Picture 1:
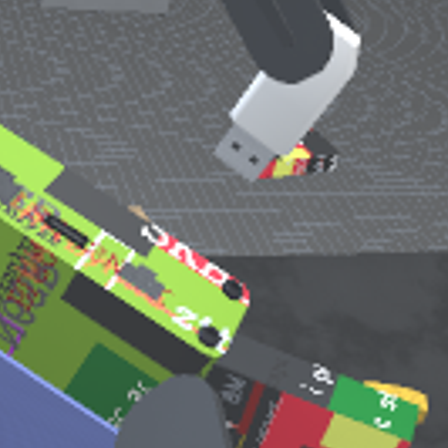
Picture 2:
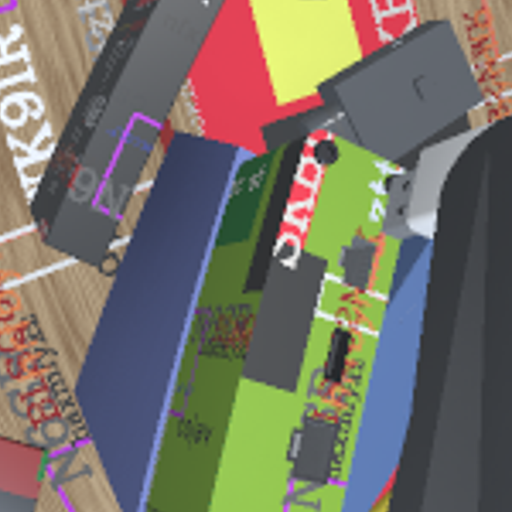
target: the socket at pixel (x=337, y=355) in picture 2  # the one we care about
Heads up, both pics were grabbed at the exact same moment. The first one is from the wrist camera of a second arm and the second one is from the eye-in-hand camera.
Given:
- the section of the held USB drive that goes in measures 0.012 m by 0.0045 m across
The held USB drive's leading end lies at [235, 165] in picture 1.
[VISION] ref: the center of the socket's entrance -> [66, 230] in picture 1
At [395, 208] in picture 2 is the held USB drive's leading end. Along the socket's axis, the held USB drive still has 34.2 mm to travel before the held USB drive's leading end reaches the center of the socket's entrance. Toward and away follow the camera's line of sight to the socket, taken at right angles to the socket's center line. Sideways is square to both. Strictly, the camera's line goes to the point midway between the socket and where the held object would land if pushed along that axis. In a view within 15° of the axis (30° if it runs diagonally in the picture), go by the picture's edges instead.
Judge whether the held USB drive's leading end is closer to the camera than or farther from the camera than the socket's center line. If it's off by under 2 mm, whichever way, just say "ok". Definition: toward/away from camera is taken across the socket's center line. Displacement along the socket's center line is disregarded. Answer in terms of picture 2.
closer
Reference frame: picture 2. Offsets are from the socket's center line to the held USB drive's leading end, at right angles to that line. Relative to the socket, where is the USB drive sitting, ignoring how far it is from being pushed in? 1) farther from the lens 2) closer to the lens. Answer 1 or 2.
2
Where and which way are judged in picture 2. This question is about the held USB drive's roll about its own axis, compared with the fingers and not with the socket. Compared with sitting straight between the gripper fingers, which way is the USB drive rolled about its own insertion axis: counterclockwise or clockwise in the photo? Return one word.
counterclockwise
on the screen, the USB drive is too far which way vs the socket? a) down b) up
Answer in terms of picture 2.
b
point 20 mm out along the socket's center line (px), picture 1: [97, 174]
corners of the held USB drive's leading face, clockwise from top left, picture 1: [217, 146], [257, 175], [252, 184], [212, 154]
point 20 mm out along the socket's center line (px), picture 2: [385, 356]
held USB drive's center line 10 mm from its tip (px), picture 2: [426, 198]
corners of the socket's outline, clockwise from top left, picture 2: [334, 326], [352, 332], [340, 384], [322, 378]
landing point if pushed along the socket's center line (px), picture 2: [311, 227]
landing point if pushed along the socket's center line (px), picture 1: [172, 258]
